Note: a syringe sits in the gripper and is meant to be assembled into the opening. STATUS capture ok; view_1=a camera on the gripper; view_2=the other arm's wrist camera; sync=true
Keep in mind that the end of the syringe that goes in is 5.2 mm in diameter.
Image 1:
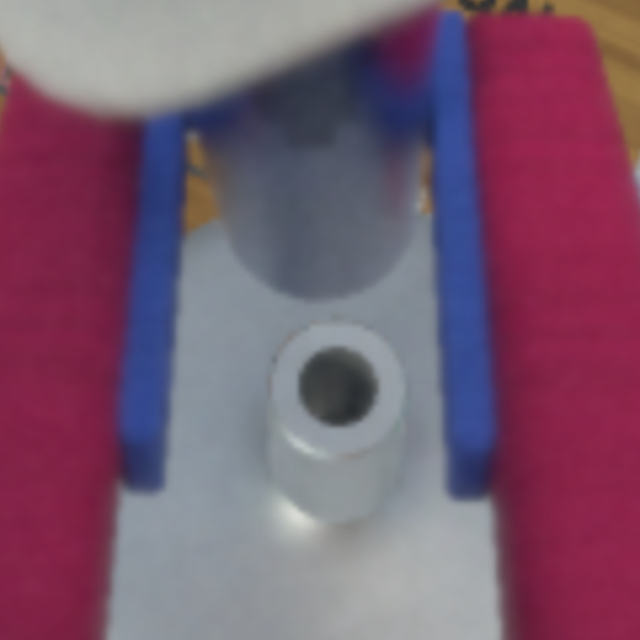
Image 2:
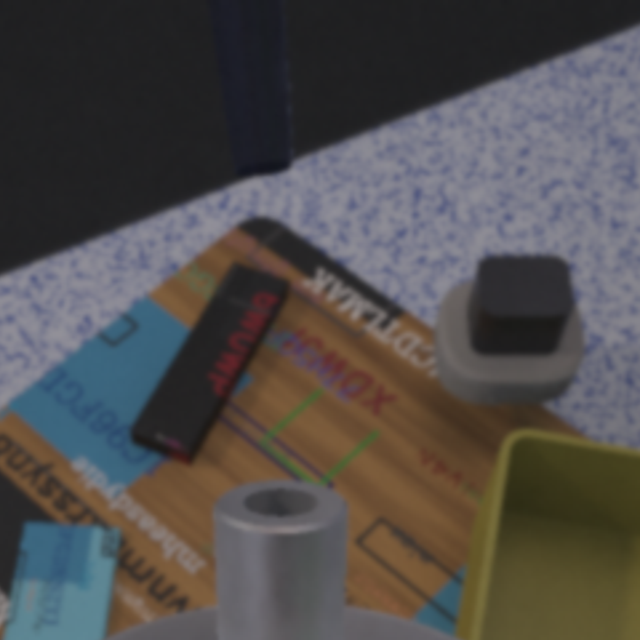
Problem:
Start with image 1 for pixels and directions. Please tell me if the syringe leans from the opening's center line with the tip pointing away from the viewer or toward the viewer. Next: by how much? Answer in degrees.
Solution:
11° away

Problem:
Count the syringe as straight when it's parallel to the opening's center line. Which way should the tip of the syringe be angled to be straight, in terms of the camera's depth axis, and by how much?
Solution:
Toward the camera, 11°

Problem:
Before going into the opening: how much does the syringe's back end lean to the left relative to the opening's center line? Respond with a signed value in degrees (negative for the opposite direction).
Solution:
1

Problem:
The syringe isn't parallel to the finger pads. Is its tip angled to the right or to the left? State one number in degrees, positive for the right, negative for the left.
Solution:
2
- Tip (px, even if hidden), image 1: (324, 262)
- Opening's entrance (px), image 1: (338, 386)
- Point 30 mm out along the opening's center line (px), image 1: (345, 234)
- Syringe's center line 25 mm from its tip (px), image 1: (316, 174)
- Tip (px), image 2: (264, 169)
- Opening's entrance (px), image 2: (280, 502)
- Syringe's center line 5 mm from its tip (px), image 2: (256, 90)
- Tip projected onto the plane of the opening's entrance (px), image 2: (266, 499)
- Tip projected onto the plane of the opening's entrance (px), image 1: (321, 386)

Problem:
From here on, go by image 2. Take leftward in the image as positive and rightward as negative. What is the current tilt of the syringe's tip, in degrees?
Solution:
-6°
